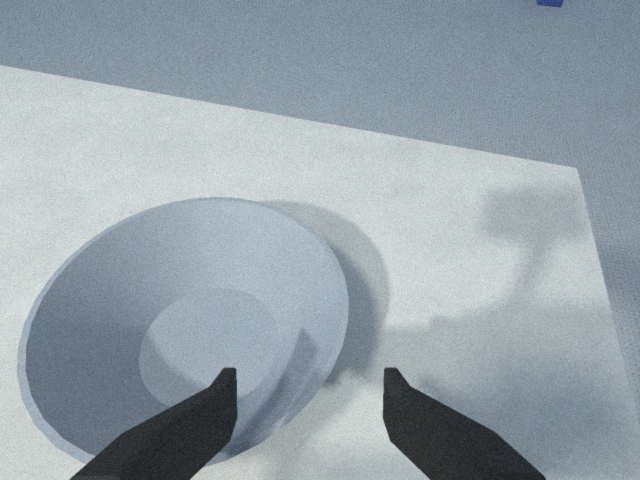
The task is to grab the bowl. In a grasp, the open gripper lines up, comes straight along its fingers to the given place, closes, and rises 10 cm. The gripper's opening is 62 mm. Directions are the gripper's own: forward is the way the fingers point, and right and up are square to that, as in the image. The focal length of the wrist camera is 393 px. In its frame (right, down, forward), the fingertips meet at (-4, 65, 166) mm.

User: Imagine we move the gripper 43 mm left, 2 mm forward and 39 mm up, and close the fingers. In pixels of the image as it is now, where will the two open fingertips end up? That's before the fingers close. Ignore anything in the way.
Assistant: (131, 303) and (282, 303)

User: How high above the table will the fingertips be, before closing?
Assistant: 88 mm

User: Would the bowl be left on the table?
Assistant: Yes.
